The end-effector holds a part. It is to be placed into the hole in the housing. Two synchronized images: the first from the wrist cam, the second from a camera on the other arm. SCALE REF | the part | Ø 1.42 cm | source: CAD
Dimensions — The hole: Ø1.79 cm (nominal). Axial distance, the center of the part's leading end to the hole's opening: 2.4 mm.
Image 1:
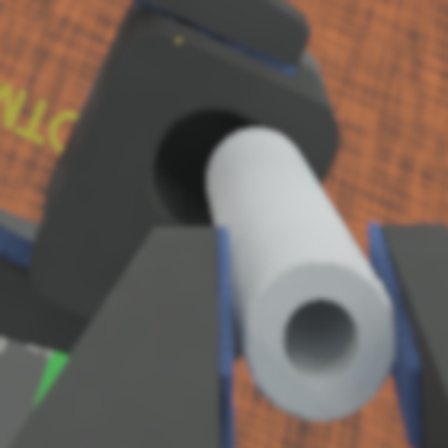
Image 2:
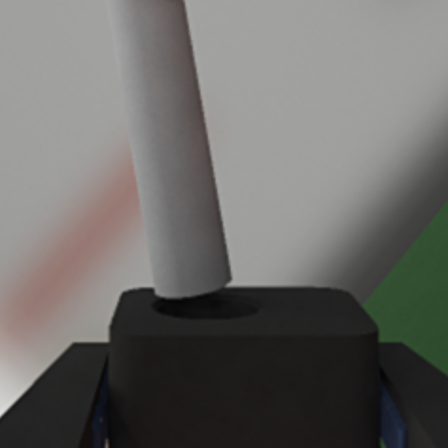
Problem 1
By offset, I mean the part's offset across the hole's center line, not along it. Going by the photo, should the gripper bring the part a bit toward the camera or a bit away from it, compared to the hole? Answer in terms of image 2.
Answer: A bit toward the camera, 5.6 mm.
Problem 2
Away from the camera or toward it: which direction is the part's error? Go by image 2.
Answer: Away from the camera.
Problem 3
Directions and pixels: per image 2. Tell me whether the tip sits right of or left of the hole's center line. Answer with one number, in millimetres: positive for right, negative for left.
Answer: -2.5
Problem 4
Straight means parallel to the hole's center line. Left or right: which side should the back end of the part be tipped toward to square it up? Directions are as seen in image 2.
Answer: Right
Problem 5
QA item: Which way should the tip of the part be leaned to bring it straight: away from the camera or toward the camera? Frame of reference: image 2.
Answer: The tip should be leaned 3.5° toward the camera.
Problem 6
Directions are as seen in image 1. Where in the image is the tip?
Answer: (256, 180)
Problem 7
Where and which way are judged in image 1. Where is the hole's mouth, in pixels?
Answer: (213, 173)
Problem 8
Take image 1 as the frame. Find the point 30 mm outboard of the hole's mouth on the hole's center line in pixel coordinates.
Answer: (220, 259)
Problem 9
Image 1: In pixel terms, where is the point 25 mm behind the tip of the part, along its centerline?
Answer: (270, 215)
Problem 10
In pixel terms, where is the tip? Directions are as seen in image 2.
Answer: (193, 284)
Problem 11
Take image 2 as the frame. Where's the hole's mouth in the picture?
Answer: (207, 305)
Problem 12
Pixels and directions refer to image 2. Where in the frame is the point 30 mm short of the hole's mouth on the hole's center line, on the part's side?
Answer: (207, 131)
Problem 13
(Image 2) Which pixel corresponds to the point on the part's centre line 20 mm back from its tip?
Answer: (175, 174)
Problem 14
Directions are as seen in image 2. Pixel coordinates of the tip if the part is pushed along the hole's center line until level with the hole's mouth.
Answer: (193, 298)
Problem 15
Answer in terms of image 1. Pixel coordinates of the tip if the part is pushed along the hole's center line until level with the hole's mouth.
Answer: (255, 174)
